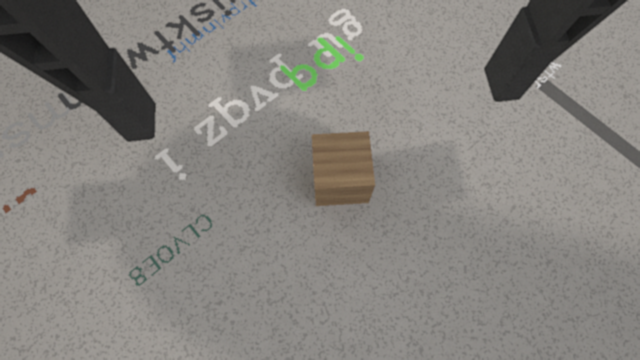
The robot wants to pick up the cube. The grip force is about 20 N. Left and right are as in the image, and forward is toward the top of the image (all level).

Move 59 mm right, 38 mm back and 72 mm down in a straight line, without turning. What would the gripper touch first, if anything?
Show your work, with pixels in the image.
Path of the gripper's tip: (324, 102) to (453, 258)
Height above the table: 66 mm to -6 mm
After 93 mm, a finger hits the table at (562, 222).
Answer: The table
